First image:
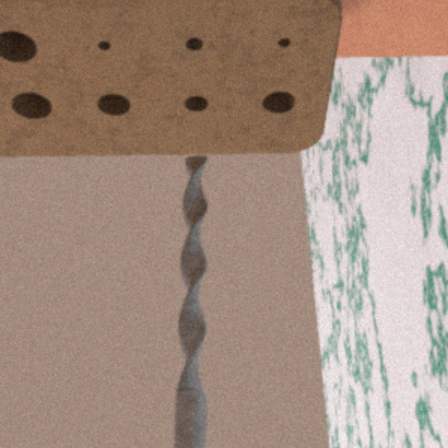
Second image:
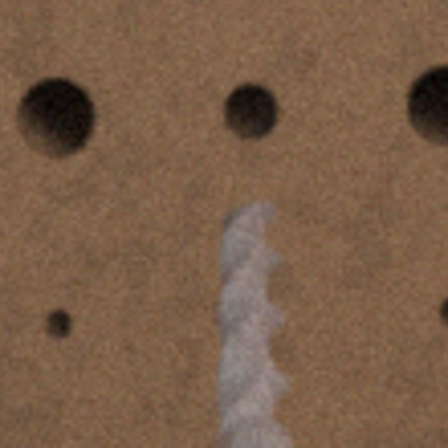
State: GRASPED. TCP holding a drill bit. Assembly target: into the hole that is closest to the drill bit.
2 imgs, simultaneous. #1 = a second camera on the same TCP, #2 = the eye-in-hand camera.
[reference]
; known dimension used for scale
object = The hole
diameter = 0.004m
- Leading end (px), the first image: (196, 158)
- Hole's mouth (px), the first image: (196, 103)
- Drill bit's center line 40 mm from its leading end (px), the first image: (190, 435)
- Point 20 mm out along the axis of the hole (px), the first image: (196, 204)
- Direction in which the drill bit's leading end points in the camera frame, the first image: [0.02, -0.72, 0.69]
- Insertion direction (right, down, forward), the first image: [0.00, -0.74, 0.67]
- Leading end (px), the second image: (249, 217)
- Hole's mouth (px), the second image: (250, 112)
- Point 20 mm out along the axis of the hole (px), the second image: (248, 187)
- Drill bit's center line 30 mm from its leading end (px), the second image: (253, 408)
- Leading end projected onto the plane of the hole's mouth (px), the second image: (251, 161)
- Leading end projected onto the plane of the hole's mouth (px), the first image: (196, 90)
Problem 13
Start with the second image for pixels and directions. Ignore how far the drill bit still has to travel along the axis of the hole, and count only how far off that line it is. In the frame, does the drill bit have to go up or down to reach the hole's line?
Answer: It has to go up in the frame.
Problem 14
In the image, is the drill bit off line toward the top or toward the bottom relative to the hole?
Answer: Toward the bottom
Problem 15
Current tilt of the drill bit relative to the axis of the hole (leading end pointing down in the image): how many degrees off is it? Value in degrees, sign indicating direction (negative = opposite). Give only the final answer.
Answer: -1.7
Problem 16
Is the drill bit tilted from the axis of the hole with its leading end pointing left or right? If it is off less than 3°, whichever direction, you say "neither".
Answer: neither
